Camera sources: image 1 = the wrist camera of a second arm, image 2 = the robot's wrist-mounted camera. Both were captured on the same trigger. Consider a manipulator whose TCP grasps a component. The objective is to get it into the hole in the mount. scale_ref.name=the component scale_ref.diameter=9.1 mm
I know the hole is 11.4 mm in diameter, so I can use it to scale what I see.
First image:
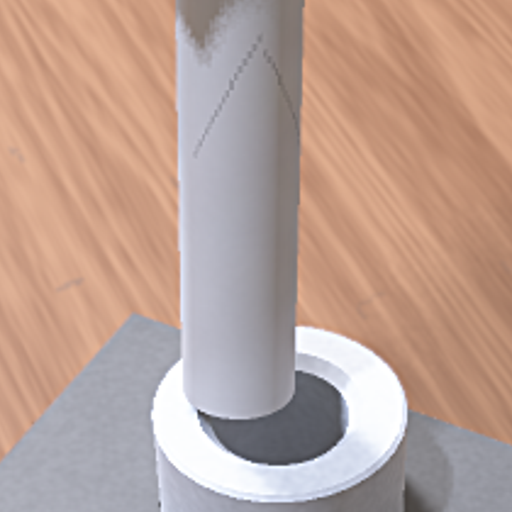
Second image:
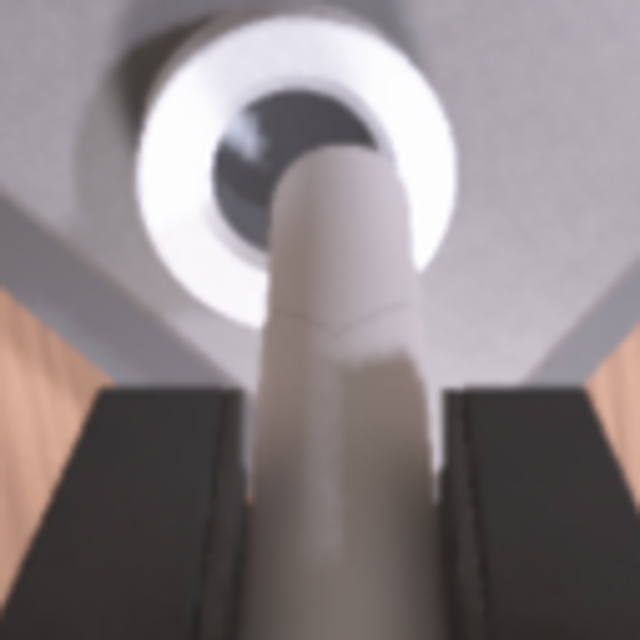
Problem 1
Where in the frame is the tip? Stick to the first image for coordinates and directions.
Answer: x=238, y=387
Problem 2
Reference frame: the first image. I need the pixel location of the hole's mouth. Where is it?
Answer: x=279, y=406
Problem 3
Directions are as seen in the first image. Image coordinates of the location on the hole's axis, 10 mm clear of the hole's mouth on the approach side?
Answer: x=277, y=313
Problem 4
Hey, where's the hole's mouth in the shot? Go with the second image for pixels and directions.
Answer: x=297, y=177
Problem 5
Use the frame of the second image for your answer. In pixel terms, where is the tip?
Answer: x=342, y=212
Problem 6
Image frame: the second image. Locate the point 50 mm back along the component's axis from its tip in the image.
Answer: x=342, y=578
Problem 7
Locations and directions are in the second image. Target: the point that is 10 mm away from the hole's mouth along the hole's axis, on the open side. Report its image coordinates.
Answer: x=305, y=205
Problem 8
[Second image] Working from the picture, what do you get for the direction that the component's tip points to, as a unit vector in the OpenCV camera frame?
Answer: [0.00, -0.39, 0.92]
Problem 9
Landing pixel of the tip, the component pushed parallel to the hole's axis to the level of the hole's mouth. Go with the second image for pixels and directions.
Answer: x=341, y=209
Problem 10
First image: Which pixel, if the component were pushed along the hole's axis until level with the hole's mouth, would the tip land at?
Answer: x=238, y=395
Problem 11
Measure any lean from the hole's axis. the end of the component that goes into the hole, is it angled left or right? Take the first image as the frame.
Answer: left
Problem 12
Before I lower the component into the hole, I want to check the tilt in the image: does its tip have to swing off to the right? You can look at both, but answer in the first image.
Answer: Yes
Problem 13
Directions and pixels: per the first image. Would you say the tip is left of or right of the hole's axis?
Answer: left
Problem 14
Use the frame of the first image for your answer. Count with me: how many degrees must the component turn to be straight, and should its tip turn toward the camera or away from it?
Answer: 9 degrees, away from the camera.
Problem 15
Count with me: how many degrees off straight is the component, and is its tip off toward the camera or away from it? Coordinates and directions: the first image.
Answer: 9 degrees, toward the camera.
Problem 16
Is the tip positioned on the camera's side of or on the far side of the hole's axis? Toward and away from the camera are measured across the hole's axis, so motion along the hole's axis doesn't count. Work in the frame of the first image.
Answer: far side
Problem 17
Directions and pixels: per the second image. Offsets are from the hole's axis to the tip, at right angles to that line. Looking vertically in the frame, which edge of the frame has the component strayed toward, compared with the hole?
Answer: The bottom edge
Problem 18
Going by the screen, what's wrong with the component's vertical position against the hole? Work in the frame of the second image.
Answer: It's low
